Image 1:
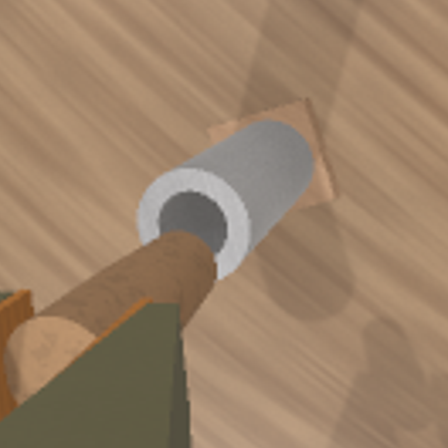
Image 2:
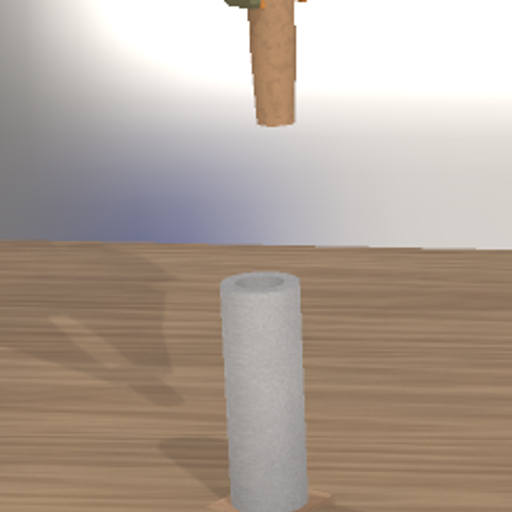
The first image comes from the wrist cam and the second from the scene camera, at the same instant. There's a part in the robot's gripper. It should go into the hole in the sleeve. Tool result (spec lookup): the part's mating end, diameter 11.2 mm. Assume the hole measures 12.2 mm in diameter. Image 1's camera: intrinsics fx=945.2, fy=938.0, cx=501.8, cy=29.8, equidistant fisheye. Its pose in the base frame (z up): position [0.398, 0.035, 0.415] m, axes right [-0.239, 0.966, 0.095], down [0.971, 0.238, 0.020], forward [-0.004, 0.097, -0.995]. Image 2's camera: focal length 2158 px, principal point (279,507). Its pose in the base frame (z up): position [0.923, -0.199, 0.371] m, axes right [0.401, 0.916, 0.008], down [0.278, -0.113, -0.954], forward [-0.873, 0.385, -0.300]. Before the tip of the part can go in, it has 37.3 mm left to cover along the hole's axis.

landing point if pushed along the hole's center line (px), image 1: (253,201)
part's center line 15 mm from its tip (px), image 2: (273,61)
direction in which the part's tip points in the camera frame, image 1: [-0.01, -0.04, 1.00]
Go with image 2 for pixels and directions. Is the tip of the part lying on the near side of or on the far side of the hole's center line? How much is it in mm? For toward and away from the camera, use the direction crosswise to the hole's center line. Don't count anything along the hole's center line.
10.1 mm to the far side
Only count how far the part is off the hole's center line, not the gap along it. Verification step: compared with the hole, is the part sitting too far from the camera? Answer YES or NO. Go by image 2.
YES
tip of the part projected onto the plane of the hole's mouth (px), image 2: (282,270)
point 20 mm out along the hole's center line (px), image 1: (151,260)
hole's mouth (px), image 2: (259,282)
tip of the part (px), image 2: (276,122)
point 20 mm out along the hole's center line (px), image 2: (256,202)
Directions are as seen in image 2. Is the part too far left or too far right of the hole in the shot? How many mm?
Right, 5.7 mm
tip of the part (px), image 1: (181,266)
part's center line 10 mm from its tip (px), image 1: (155,291)
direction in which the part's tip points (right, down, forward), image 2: [0.04, 0.93, 0.36]
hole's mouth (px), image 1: (192,226)
